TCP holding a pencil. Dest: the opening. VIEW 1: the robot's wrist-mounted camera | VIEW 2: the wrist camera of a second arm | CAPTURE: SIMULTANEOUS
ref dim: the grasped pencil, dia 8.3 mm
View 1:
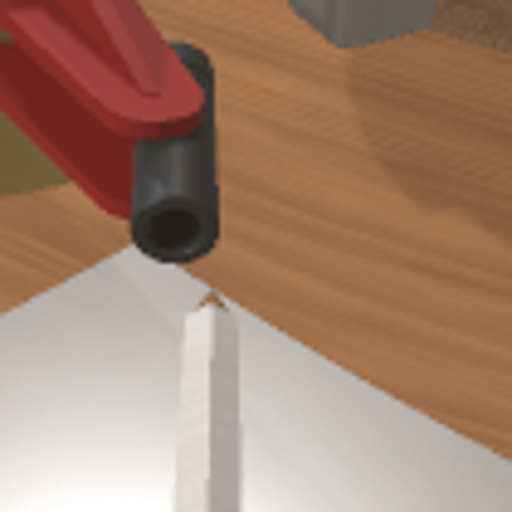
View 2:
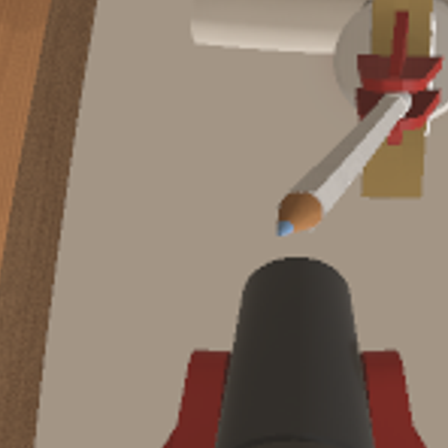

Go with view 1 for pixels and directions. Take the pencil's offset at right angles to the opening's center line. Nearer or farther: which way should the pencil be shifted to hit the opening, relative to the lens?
Nearer
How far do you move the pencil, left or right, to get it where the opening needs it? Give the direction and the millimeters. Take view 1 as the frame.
5.6 mm left
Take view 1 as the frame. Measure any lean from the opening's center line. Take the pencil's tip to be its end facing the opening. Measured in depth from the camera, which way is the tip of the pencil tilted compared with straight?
Away from the camera
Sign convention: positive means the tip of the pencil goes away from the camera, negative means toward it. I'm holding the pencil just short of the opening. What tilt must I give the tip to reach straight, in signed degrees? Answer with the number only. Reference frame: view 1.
-15
